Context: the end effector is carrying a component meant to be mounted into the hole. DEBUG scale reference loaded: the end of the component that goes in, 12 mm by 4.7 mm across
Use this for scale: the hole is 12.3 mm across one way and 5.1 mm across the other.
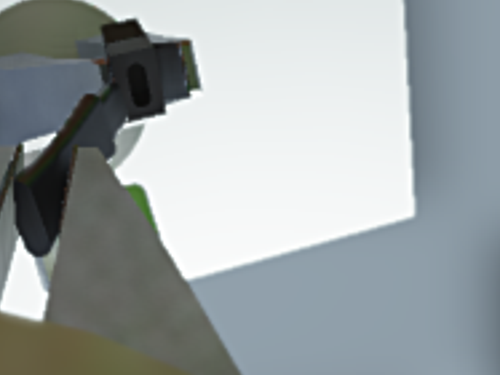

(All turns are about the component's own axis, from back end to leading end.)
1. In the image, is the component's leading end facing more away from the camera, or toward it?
Away
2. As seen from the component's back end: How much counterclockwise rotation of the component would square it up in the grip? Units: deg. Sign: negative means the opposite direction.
-18
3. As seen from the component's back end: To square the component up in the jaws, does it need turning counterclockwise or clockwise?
Clockwise
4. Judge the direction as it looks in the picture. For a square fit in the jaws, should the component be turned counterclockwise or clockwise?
Clockwise
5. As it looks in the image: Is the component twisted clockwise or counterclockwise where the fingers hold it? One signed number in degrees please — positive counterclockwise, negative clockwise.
18
